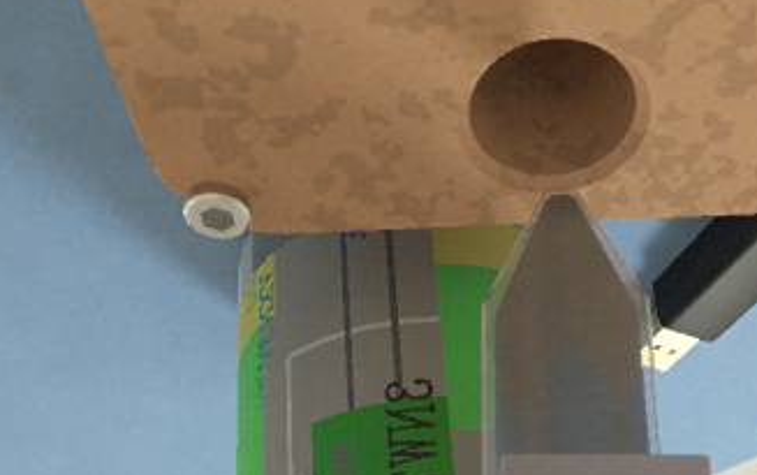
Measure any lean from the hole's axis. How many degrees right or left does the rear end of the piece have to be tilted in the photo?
5° right.
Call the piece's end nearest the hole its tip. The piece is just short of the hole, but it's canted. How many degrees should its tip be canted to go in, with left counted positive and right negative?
+5°
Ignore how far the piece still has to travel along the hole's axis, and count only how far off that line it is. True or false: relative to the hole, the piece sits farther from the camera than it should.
True
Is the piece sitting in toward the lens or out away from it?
out
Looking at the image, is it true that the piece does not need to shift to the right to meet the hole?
No
